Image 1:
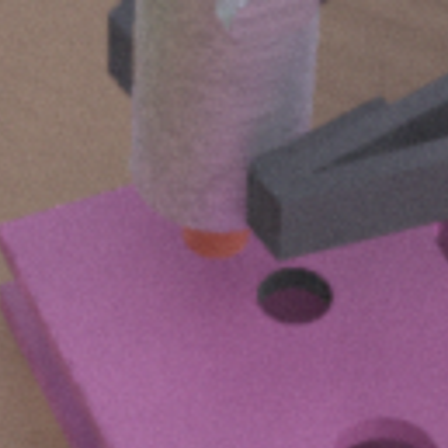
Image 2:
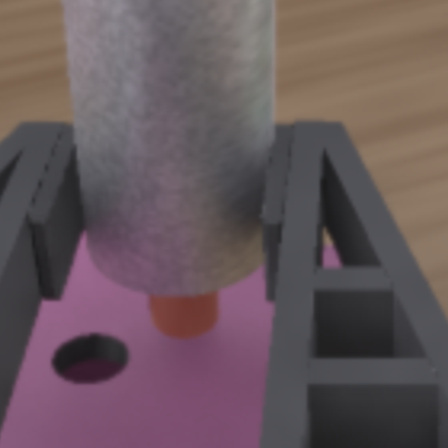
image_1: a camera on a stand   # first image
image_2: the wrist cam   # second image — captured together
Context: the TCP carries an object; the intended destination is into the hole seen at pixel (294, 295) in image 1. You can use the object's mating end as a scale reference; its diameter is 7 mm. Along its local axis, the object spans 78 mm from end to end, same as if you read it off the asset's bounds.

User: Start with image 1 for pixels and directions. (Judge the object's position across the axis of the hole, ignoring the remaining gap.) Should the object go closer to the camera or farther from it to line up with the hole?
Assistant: Closer

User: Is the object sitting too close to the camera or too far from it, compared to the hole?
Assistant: Too far

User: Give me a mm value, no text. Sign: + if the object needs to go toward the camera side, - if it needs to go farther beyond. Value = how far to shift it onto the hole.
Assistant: 5.3

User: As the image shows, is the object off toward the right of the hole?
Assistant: No

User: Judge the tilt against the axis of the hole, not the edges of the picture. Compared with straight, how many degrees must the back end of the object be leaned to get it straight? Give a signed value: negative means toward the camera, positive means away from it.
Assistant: -2°

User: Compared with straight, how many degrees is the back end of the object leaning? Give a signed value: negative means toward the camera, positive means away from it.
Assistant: +2°

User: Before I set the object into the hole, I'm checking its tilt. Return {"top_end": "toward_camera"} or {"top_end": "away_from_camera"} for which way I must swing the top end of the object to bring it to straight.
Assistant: {"top_end": "toward_camera"}
